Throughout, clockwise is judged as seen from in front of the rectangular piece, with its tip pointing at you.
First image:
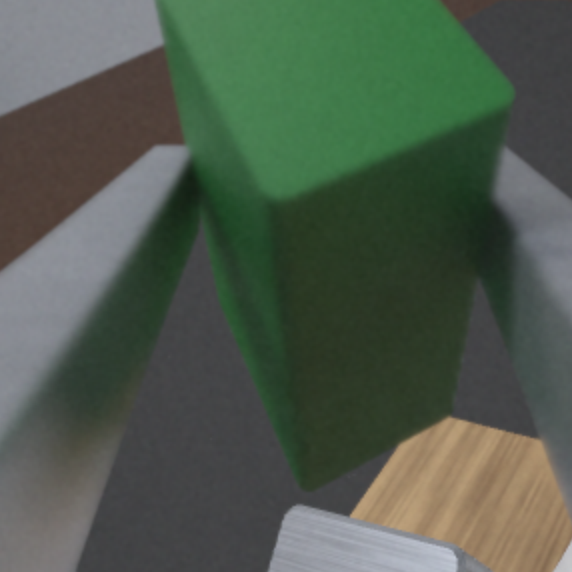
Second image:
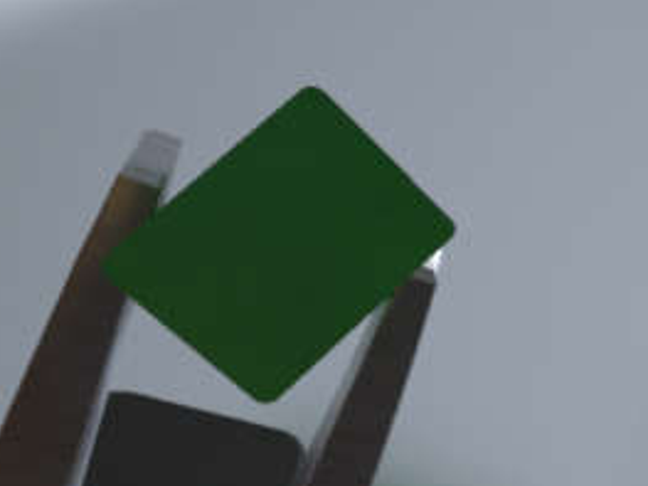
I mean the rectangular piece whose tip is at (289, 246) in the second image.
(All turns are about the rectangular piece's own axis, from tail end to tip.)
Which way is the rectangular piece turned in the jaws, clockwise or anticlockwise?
clockwise
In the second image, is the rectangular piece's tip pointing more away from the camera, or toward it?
toward
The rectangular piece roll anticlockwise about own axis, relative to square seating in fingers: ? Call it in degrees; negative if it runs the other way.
-26
